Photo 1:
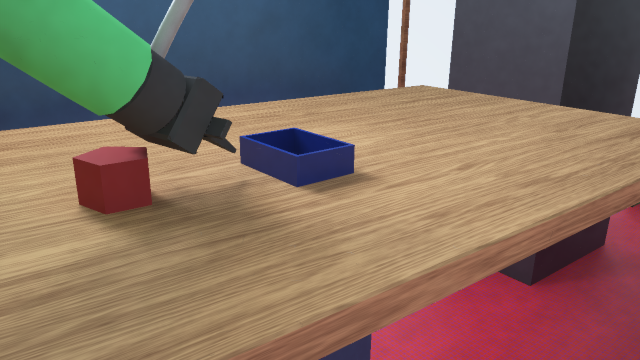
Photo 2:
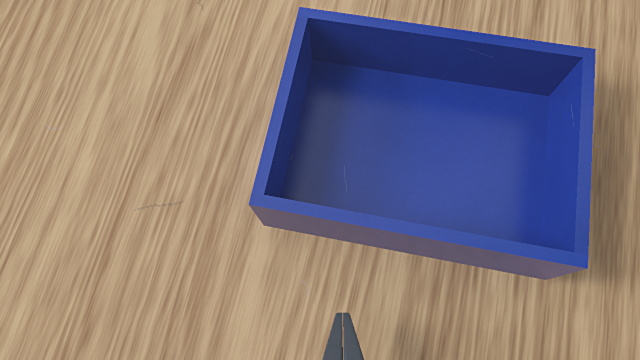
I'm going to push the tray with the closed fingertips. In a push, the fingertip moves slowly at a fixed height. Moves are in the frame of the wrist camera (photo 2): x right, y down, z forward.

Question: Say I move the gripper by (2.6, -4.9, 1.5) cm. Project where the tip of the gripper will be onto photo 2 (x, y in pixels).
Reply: (420, 153)

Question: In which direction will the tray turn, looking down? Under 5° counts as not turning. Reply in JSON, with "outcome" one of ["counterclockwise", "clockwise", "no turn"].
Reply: {"outcome": "no turn"}

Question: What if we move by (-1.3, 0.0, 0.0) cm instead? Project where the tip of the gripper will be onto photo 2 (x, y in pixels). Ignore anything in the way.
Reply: (299, 316)

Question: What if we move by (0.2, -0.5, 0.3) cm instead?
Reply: (349, 295)

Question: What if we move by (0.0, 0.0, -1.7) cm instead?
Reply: (345, 335)

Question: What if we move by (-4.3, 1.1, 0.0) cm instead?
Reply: (198, 355)

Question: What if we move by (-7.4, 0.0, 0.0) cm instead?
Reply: (93, 316)
